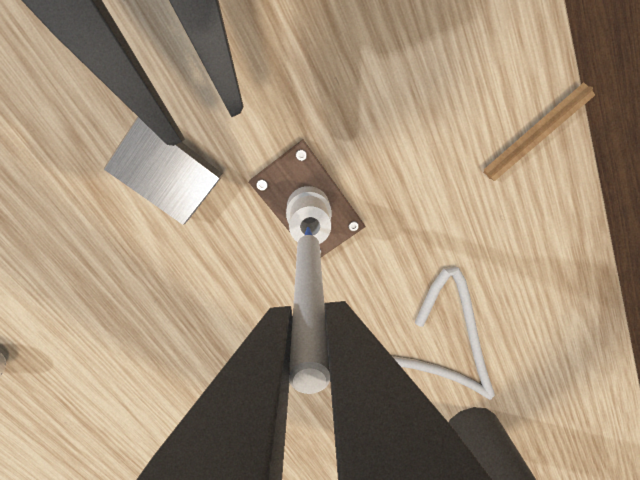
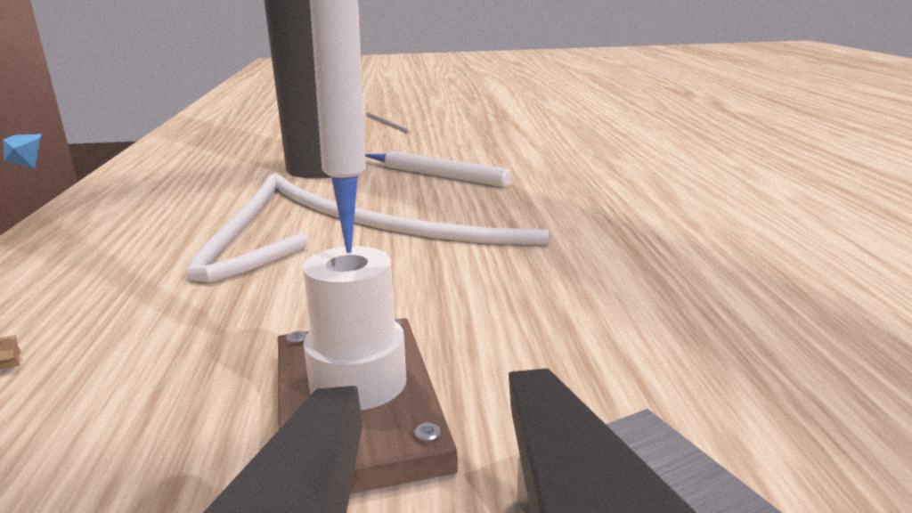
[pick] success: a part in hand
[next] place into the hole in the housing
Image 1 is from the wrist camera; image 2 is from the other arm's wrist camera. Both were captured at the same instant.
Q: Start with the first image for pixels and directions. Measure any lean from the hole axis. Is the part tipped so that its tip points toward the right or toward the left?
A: Its tip points toward the right.
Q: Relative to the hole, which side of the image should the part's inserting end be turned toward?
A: Left
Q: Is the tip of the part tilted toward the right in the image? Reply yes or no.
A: yes
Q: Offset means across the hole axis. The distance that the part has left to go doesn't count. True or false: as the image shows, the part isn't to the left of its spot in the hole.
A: False
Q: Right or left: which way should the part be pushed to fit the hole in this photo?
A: It should be pushed to the right.
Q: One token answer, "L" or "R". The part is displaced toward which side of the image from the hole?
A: L
